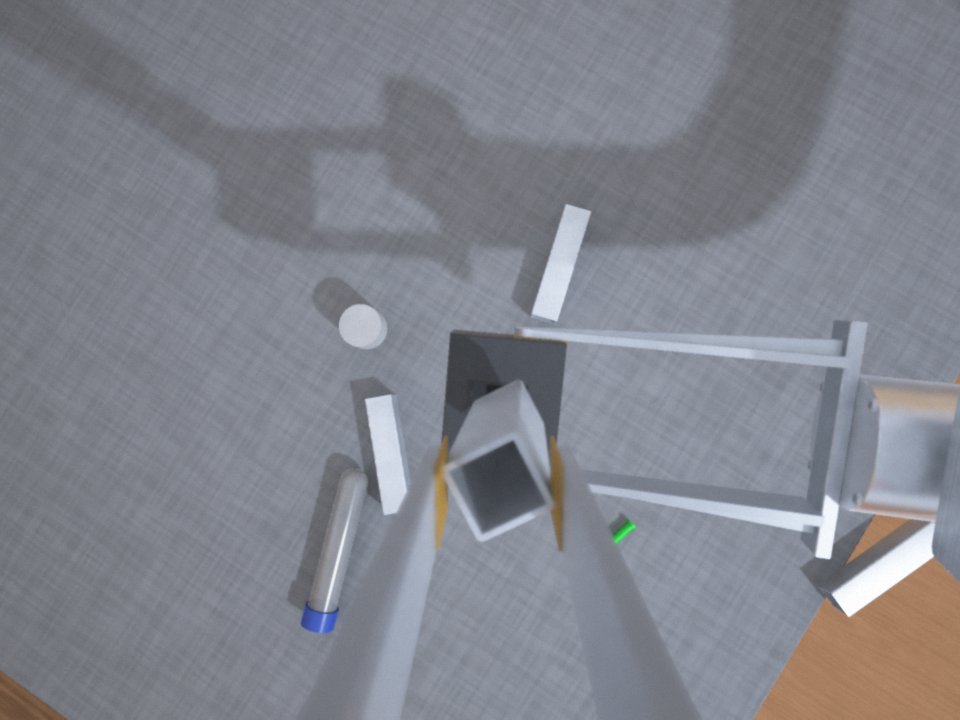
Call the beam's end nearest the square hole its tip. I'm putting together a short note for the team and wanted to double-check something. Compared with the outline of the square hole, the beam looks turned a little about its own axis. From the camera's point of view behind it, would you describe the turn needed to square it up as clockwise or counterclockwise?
Clockwise
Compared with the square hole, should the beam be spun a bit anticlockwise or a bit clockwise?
clockwise
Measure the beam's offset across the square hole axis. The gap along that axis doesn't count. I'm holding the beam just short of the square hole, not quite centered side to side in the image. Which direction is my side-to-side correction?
Leftward.
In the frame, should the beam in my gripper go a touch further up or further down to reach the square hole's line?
down
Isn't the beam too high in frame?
Yes
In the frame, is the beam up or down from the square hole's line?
It's up from the line in the frame.
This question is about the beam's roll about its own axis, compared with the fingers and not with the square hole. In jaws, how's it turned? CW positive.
-27°
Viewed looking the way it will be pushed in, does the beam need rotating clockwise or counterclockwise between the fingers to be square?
clockwise
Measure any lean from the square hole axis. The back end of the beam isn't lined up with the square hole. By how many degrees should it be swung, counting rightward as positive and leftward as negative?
+3°
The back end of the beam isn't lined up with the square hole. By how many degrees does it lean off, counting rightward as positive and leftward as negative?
-3°
